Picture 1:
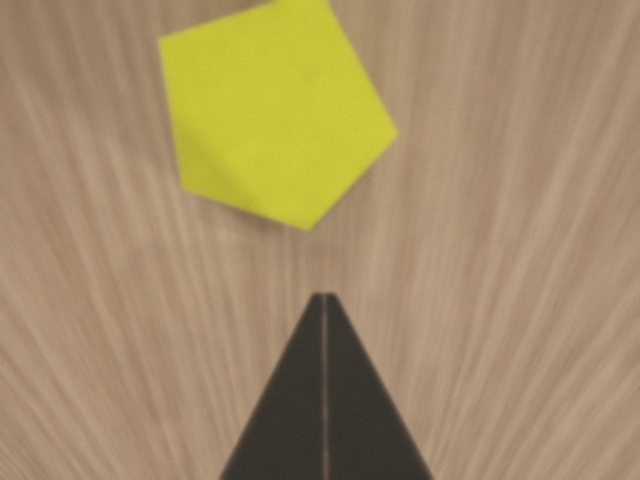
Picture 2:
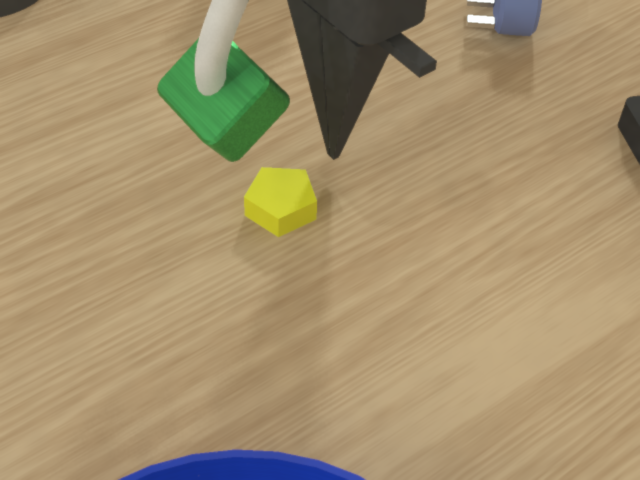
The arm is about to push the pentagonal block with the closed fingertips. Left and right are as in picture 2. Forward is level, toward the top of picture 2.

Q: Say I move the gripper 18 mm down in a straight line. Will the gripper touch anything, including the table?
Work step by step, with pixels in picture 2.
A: Path of the gripper's tip: [333, 156] to [332, 179]
Height above the table: 10 mm to -8 mm
After 10 mm, a finger hits the table at [332, 173].
Answer: Yes.
